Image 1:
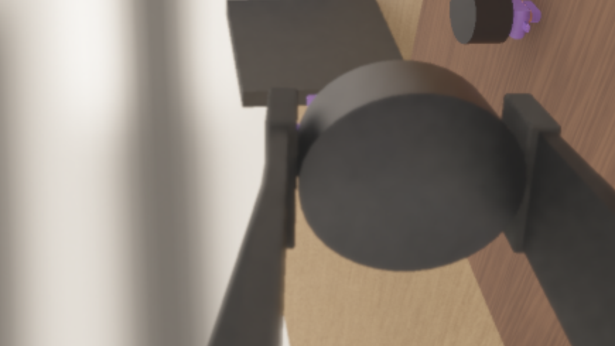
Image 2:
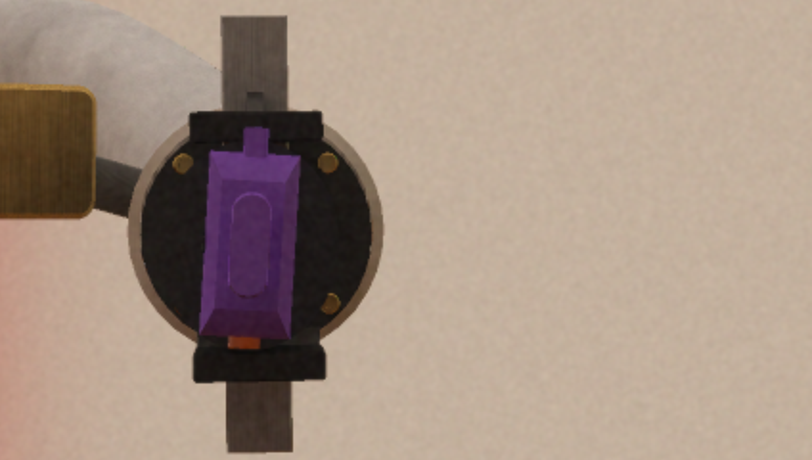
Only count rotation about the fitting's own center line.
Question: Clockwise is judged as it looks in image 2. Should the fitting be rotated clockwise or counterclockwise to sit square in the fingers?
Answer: Counterclockwise
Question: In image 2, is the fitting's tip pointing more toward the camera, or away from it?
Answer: Toward
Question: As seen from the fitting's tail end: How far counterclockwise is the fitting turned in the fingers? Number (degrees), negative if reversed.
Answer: +4
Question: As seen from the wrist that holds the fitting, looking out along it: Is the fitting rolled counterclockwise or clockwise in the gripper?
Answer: Counterclockwise
